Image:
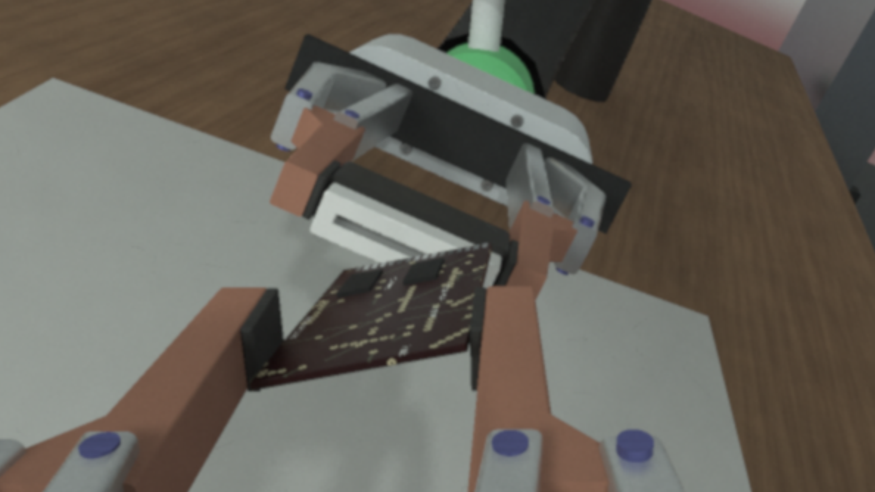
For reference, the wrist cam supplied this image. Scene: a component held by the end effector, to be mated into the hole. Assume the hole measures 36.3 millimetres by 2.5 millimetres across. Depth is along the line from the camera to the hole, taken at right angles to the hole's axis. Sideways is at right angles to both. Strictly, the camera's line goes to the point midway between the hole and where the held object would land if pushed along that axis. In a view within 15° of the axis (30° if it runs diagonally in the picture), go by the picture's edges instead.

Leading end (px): (417, 259)
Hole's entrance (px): (404, 250)
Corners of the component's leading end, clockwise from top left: (343, 269), (491, 242), (492, 248), (345, 276)
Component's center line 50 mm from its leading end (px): (374, 337)
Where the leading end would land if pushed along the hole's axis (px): (421, 250)
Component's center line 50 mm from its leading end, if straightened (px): (372, 363)
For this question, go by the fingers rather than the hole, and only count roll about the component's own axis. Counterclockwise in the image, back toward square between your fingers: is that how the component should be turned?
No
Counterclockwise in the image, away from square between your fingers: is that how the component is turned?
Yes
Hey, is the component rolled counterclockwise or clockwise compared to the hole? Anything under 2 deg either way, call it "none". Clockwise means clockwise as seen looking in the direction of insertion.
Counterclockwise
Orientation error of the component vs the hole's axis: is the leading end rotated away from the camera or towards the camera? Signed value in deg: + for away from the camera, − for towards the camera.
6
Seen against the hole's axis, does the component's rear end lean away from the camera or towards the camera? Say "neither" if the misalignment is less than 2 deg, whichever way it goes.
Towards
